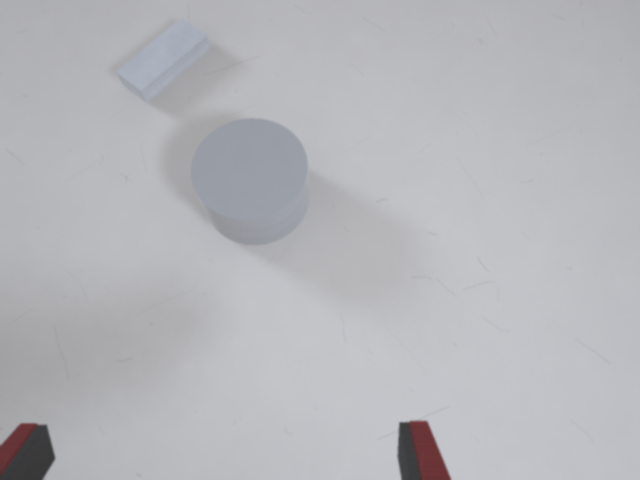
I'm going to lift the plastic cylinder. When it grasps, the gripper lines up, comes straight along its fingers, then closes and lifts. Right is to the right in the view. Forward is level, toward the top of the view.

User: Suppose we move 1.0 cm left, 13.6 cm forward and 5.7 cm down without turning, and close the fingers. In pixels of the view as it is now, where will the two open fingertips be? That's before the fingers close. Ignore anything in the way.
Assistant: (151, 118) and (340, 116)

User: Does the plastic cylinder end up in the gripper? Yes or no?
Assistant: No
